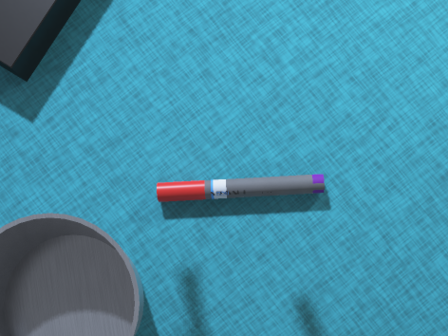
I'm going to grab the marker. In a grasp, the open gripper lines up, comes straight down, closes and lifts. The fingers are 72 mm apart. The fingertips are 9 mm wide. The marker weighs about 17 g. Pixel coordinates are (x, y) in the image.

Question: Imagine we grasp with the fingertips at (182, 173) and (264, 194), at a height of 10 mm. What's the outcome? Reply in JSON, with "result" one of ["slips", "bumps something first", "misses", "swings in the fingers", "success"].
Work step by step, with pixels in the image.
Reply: Way in: a finger hits the marker at (266, 188).
Answer: {"result": "bumps something first"}
